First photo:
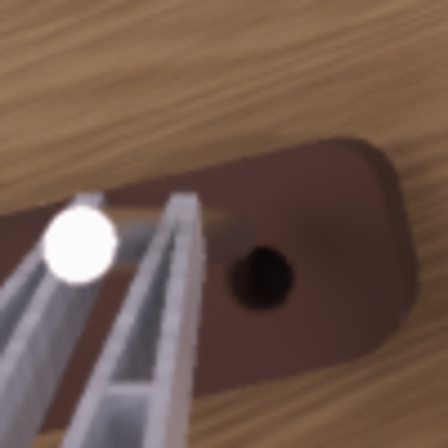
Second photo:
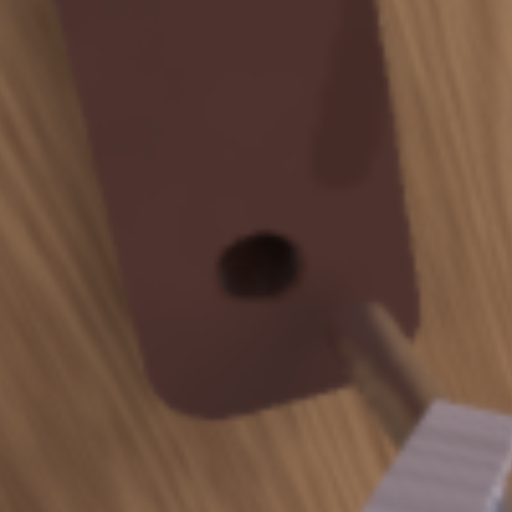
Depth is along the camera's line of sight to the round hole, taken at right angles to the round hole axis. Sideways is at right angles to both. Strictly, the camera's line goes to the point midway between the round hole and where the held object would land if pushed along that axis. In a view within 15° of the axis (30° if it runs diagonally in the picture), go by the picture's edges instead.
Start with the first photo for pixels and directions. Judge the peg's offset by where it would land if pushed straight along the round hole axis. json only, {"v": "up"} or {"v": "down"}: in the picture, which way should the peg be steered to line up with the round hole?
{"v": "down"}
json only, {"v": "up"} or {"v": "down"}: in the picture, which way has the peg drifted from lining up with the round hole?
{"v": "up"}
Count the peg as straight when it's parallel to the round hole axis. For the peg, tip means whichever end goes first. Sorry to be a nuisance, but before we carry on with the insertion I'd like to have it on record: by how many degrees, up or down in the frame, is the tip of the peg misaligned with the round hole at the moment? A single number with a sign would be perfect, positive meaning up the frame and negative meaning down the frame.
-6.2°
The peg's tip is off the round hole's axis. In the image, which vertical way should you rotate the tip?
Up
